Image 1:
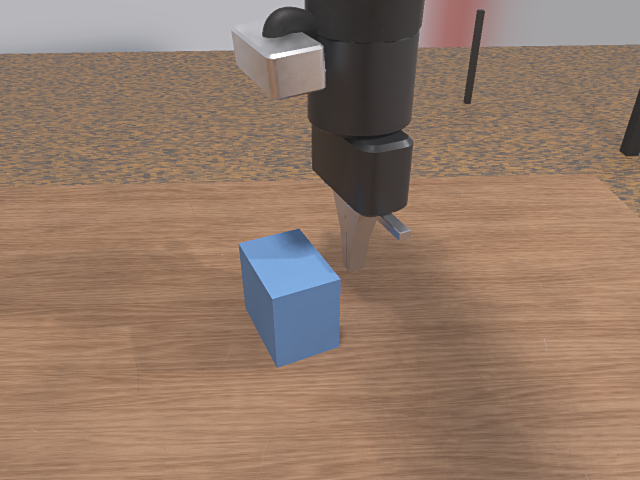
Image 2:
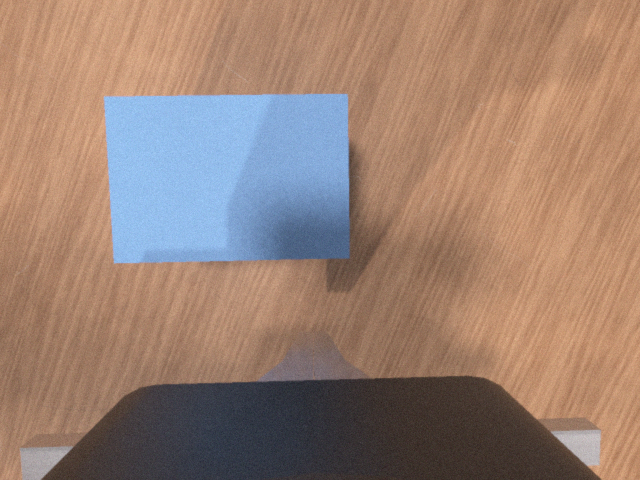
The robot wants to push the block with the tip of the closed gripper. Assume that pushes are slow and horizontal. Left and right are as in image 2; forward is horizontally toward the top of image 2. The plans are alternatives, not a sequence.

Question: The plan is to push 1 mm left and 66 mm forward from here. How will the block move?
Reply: It slides, and turns counterclockwise by about 35° (seen from above).

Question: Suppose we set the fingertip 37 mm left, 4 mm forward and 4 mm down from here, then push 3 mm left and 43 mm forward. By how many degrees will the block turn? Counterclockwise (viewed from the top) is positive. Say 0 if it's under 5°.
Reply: -8

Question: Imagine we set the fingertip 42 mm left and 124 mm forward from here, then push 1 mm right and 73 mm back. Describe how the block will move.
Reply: It slides, and turns counterclockwise by about 30° (seen from above).
